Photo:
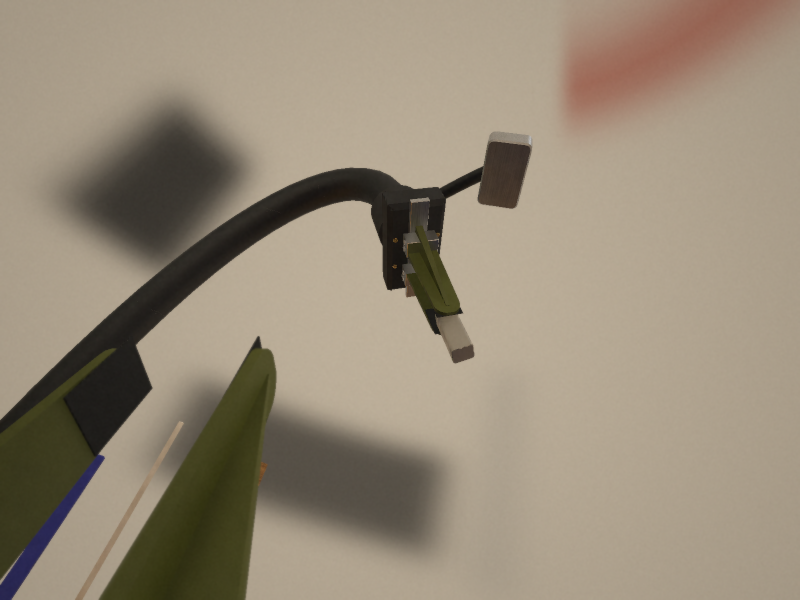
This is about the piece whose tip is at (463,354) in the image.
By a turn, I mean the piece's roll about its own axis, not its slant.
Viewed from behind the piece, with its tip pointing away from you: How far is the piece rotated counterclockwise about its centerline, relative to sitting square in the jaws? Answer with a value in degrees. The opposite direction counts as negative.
-12.9
